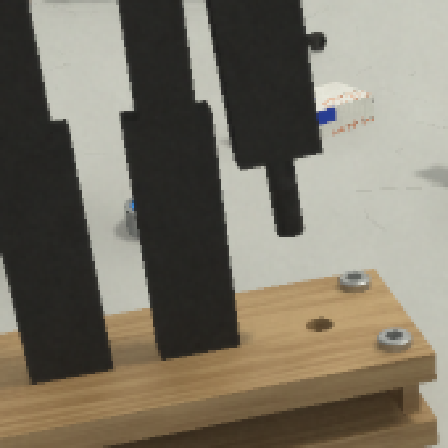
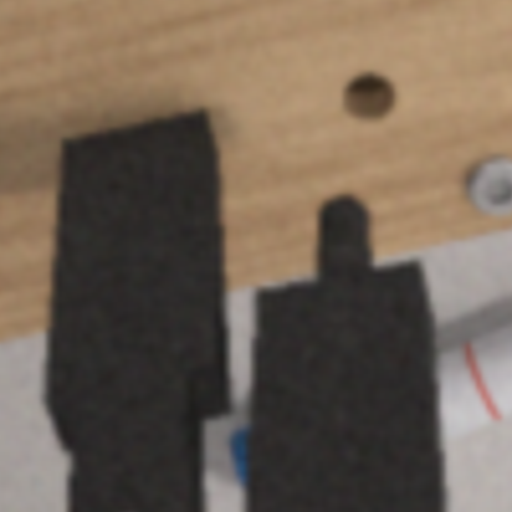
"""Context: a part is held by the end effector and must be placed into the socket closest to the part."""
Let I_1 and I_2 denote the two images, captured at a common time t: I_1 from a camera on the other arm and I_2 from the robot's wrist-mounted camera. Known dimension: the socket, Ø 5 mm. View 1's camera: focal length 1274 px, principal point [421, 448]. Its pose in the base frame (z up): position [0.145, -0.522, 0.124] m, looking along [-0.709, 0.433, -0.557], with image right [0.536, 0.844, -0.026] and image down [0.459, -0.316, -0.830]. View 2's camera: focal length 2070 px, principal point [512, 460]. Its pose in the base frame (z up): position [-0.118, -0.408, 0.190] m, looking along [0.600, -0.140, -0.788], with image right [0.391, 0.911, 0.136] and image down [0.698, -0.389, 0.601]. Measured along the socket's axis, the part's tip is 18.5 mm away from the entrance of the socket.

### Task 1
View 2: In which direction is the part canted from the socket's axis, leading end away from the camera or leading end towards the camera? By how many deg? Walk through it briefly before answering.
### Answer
Leading end at [343, 217]
30 mm back along its center line: [346, 425]
If it were straight, that would be at [373, 425]
The difference has a component of 3.7 px towards the camera
At about 10.99 px/mm, that's 3.7 / 10.99 = 0.3 mm
Its back end leans asin(0.3 / 30) = 1° that way, so its leading end points away from the camera
Answer: away, 1°

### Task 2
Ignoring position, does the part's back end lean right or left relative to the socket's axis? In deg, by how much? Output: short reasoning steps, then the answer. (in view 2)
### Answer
Leading end at [343, 217]
30 mm back along its center line: [346, 425]
If it were straight, that would be at [373, 425]
The difference has a component of 26.5 px left
At about 13.66 px/mm, that's 26.5 / 13.66 = 1.9 mm
Its back end leans asin(1.9 / 30) = 4° that way, so its leading end points right
Answer: left, 4°
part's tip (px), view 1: [290, 232]
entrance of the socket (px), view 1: [319, 324]
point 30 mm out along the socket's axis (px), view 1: [306, 160]
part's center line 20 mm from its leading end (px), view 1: [271, 114]
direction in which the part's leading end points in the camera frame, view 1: [0.09, 0.82, 0.56]
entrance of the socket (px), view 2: [369, 97]
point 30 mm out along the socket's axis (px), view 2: [399, 270]
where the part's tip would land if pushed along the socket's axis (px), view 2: [329, 114]
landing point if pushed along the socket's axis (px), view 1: [299, 331]

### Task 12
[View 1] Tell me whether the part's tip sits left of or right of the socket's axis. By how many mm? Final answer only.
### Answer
left, 3.6 mm
